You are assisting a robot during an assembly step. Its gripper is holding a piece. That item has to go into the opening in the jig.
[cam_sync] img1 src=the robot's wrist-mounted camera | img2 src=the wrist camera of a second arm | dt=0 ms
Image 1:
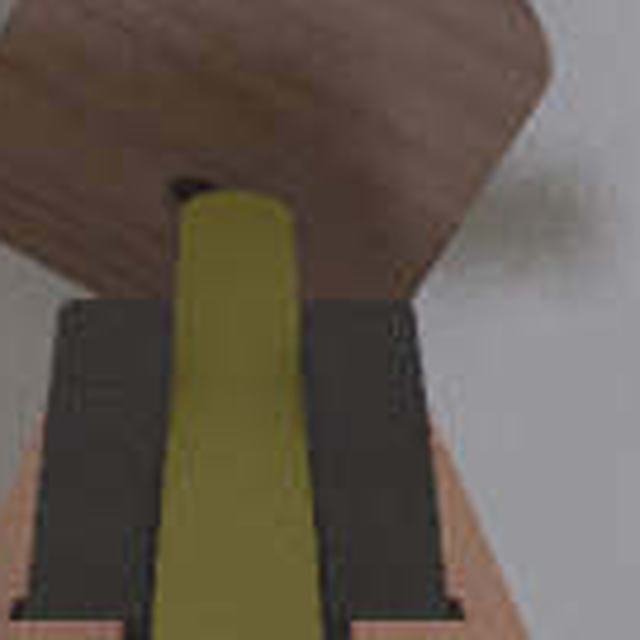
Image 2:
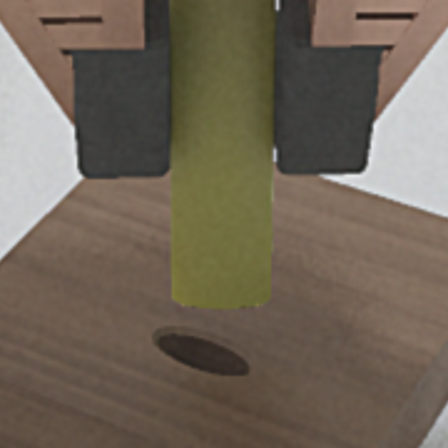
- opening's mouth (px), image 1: [217, 213]
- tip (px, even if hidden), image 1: [236, 209]
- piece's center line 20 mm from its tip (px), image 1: [237, 357]
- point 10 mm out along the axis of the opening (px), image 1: [215, 285]
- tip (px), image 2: [221, 300]
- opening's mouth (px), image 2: [203, 350]
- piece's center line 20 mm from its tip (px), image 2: [222, 133]
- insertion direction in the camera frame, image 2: [0.00, 0.82, 0.57]
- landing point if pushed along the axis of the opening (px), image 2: [220, 329]
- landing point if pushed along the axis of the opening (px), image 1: [236, 183]
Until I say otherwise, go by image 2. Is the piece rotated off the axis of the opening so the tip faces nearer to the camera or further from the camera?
nearer
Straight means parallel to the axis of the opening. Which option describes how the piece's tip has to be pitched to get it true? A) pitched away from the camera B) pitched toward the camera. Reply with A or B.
A
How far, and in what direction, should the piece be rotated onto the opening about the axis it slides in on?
28 degrees clockwise
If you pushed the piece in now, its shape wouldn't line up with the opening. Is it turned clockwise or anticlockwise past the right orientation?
It's turned anticlockwise past it.
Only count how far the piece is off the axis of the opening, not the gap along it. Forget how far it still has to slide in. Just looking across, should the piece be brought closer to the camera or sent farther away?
closer
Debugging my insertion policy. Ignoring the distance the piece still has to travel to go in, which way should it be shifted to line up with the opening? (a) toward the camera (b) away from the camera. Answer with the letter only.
a
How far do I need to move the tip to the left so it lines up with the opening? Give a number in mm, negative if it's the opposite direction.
1.8
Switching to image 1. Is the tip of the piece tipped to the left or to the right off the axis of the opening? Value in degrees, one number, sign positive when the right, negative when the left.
0
